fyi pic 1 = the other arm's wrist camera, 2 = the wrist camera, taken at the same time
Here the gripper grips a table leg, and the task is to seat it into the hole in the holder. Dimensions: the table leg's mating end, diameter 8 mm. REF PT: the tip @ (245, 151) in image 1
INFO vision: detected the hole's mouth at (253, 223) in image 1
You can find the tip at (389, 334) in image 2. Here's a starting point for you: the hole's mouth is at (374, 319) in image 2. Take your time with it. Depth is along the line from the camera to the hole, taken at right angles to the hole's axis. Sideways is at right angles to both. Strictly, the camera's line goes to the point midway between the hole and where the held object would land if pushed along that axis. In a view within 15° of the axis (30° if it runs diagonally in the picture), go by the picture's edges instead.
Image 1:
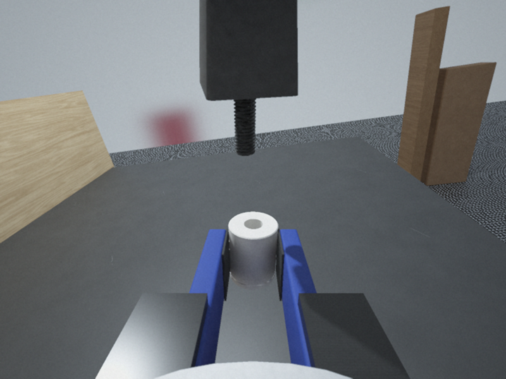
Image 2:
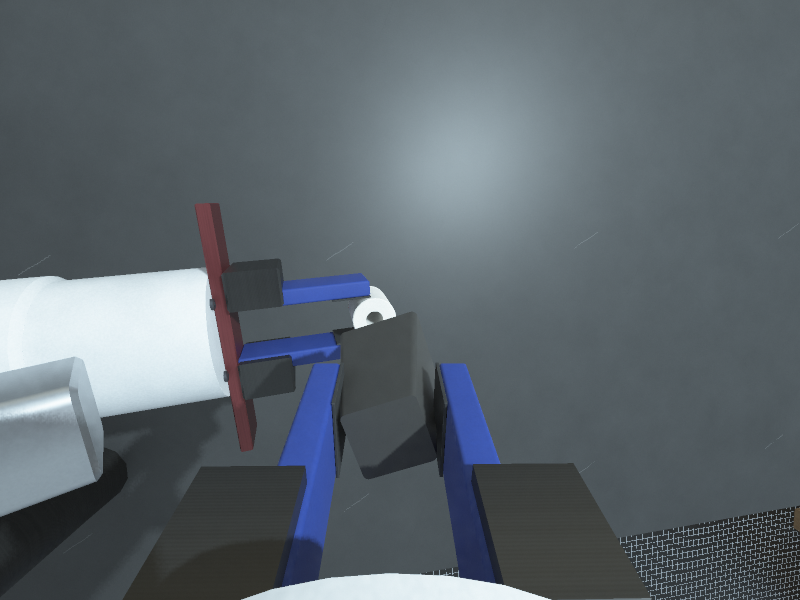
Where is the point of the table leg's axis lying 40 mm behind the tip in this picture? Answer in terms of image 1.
(244, 29)

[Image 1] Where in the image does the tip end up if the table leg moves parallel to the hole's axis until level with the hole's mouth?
(245, 221)

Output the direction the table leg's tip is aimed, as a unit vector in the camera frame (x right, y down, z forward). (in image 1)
[-0.01, 0.82, 0.57]

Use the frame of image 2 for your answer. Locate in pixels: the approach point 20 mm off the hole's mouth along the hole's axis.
(381, 333)

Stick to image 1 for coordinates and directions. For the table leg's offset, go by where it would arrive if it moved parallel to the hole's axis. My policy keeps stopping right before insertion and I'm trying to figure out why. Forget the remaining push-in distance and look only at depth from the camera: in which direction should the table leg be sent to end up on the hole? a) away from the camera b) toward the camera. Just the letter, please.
b

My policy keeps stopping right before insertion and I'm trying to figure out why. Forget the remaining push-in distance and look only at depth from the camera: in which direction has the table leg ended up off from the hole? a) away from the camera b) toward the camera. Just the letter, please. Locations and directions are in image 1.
a

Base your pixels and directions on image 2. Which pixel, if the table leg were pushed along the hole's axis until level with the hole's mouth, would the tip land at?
(378, 312)

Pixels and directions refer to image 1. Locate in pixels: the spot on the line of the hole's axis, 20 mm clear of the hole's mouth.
(254, 181)

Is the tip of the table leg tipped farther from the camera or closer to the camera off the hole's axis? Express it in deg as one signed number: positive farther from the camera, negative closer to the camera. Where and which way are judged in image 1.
10

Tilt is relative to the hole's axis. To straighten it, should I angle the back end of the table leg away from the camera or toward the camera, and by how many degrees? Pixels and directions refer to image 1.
Away from the camera, 10 degrees

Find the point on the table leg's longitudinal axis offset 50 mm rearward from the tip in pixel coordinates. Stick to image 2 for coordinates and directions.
(389, 395)

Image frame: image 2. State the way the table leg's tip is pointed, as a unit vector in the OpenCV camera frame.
[-0.02, -0.27, 0.96]
